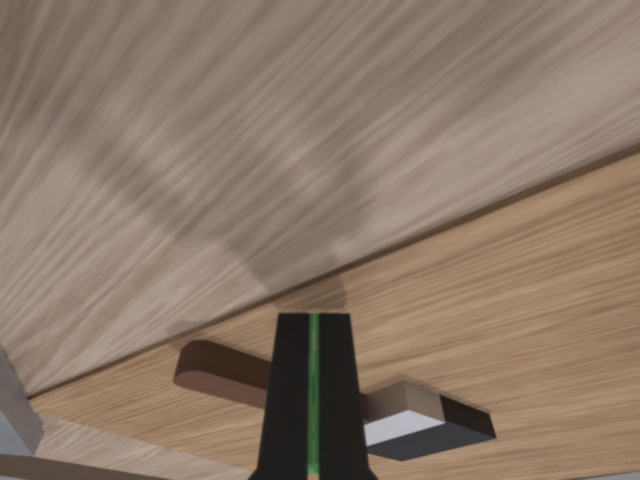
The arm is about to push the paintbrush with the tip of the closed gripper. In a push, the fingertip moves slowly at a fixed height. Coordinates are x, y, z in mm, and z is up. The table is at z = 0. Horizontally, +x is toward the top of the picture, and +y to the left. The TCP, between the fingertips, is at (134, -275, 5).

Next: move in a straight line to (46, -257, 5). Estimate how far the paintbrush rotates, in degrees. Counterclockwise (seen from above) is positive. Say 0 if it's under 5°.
31

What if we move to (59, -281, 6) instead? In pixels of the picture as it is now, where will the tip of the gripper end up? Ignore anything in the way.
(328, 405)

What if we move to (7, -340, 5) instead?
(430, 436)

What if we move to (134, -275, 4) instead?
(314, 318)

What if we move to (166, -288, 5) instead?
(363, 256)
